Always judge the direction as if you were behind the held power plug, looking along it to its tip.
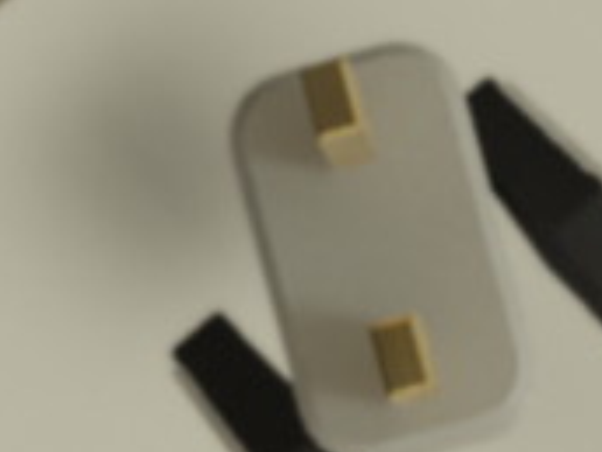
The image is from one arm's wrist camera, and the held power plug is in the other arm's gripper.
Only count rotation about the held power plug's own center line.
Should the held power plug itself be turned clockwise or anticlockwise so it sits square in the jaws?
Clockwise
